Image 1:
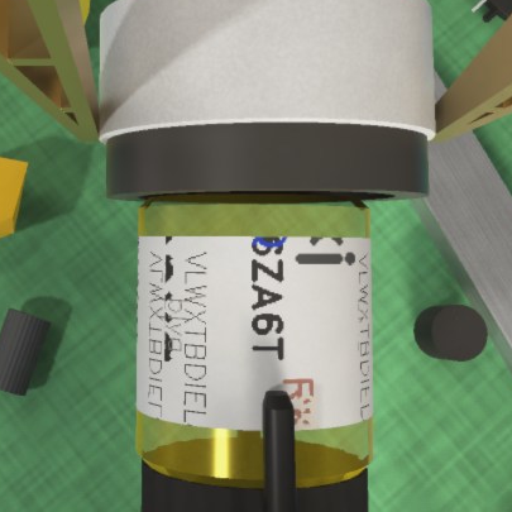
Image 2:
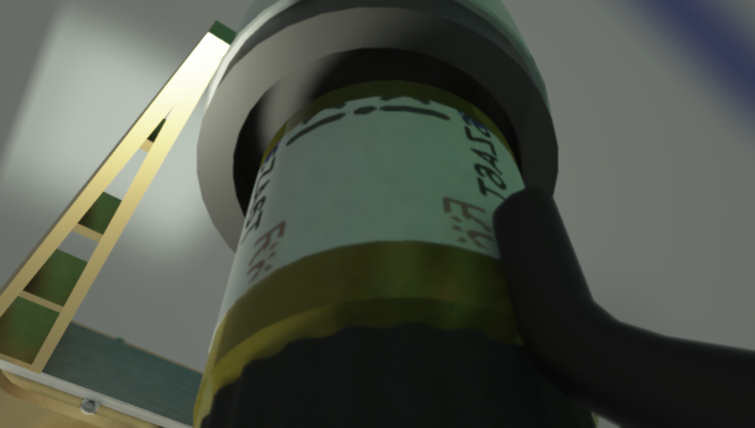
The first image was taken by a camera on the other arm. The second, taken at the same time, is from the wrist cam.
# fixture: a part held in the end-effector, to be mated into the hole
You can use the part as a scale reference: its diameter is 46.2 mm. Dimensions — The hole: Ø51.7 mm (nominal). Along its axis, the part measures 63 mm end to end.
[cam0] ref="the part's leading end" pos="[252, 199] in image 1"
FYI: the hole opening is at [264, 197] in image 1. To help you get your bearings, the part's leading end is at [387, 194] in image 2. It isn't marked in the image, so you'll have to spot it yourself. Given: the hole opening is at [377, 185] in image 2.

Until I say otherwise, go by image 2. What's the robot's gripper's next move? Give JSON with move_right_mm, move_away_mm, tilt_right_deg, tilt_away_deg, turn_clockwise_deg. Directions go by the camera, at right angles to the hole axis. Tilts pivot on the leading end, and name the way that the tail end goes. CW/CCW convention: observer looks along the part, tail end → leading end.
{"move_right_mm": -1.8, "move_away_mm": -1.6, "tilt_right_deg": 0, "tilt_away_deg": 0, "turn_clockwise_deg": 0}
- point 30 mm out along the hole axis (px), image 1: [266, 348]
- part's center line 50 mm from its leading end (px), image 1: [253, 453]
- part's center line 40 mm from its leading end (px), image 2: [394, 374]
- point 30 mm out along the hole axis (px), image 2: [377, 306]
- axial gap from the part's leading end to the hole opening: 0.3 mm
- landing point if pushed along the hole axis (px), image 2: [387, 193]
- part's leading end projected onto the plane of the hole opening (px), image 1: [252, 197]

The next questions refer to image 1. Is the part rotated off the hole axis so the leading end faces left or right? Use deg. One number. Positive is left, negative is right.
0

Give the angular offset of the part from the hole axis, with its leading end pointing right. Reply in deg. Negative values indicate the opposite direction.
0
